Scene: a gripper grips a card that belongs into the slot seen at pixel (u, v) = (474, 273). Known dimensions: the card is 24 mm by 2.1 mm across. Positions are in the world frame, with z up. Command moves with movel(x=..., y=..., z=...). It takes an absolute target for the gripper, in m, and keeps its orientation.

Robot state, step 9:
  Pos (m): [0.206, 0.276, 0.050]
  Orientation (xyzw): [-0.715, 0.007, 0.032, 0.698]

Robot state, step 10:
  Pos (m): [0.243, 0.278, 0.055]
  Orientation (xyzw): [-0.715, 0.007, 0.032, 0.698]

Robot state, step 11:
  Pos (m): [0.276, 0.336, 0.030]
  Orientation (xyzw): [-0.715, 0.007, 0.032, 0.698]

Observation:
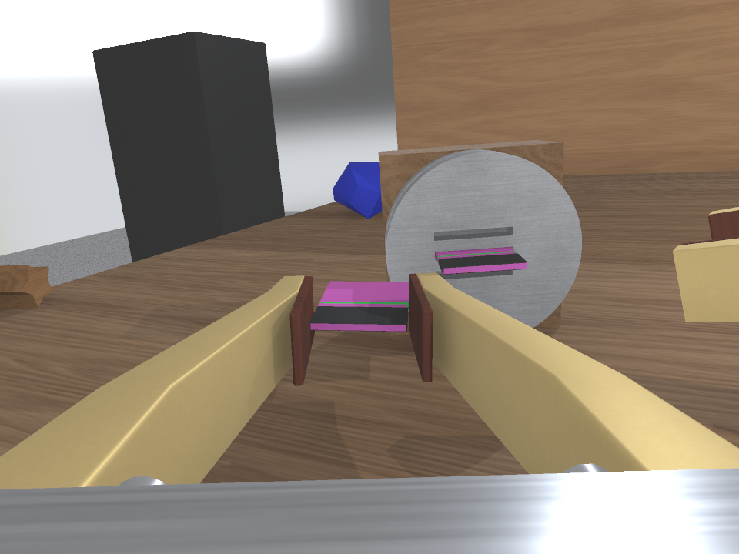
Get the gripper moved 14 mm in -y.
movel(x=0.276, y=0.322, z=0.030)

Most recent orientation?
[-0.715, 0.007, 0.032, 0.698]
